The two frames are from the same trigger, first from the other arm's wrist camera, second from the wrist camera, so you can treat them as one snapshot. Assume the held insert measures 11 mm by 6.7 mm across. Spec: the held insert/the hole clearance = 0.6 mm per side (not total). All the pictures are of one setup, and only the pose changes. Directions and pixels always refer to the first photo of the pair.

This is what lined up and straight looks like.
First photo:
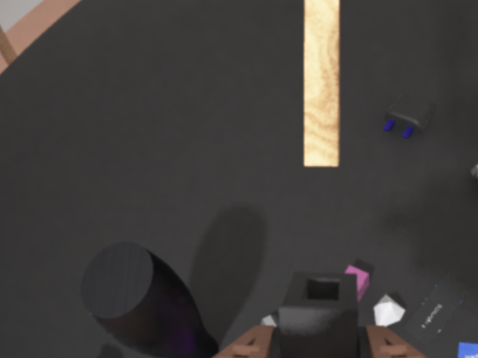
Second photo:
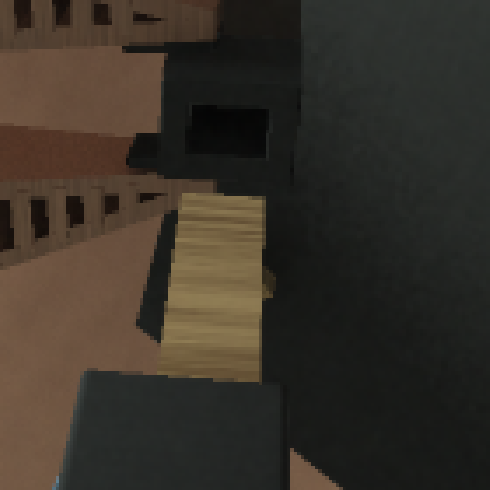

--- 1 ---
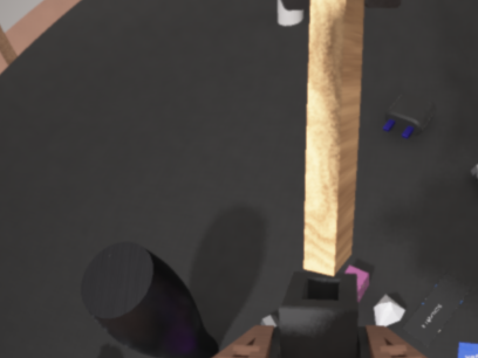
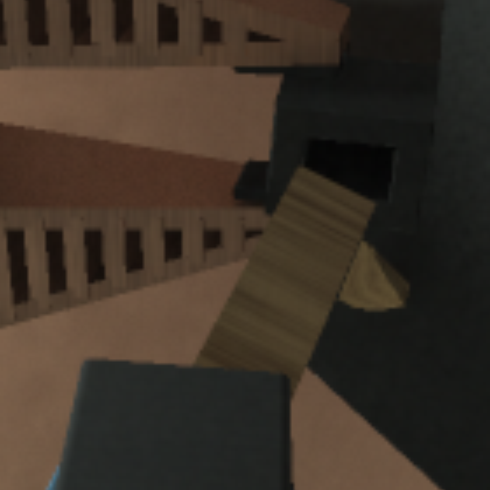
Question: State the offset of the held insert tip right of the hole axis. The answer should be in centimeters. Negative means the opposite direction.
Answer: +0.14
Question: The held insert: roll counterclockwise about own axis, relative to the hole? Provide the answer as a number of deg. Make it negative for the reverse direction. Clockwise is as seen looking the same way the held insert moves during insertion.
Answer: -18.9
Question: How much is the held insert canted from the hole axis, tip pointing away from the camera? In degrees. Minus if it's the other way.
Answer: +7.7
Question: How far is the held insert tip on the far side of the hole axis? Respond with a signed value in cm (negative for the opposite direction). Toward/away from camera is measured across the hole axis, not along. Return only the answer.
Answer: -0.19

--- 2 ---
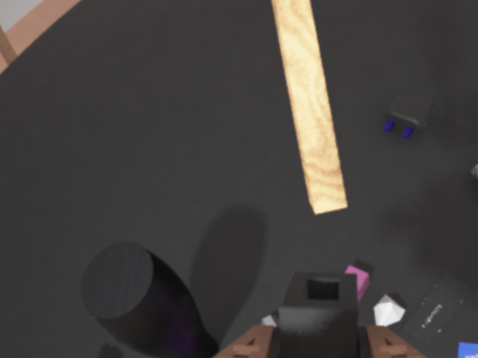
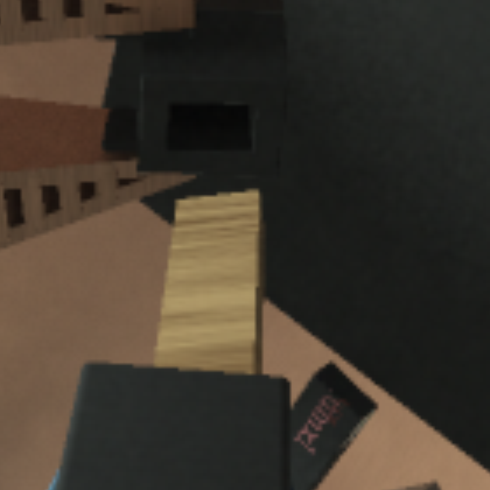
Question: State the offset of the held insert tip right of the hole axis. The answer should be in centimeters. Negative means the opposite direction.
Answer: +0.11
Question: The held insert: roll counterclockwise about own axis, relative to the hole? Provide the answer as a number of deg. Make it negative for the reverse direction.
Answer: +11.4
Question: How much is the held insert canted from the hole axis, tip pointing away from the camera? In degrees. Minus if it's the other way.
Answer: +3.1
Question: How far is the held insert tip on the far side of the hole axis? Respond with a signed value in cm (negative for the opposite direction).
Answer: +0.12
